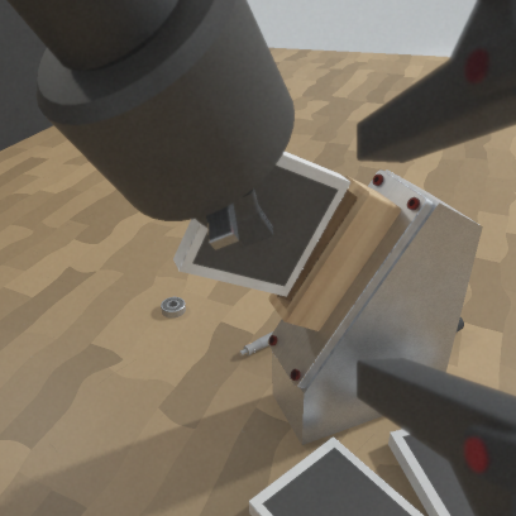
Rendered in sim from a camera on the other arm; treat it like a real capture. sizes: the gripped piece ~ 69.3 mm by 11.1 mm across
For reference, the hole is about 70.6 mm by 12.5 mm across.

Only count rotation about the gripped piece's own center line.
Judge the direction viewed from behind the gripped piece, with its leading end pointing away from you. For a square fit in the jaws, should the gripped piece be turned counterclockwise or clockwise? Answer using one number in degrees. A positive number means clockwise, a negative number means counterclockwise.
25
